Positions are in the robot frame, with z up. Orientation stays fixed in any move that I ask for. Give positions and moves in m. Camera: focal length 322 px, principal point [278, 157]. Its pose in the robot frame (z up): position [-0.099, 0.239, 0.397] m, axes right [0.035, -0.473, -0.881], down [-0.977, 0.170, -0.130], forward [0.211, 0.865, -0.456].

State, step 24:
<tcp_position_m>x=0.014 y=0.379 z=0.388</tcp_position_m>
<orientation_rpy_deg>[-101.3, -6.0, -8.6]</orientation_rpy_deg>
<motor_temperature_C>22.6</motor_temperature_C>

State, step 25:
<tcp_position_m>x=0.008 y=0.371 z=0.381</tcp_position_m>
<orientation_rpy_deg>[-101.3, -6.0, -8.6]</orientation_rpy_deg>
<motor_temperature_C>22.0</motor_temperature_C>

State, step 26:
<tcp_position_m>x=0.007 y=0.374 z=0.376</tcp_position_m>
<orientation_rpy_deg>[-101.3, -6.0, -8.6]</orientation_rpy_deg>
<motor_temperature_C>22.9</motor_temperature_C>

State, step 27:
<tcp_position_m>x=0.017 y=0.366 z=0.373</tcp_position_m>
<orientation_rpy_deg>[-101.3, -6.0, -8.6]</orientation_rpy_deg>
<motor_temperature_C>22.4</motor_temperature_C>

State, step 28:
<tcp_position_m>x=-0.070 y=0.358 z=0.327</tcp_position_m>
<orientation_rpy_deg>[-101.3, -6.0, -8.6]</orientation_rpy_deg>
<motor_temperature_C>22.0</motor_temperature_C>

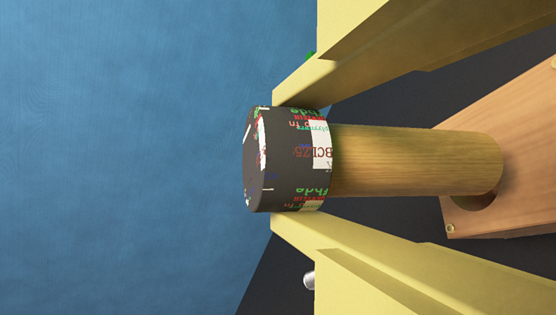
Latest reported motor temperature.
22.0 C
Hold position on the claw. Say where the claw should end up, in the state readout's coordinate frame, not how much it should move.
x=-0.070 y=0.358 z=0.327
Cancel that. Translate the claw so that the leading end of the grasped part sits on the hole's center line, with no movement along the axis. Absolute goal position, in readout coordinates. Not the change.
x=-0.074 y=0.379 z=0.322
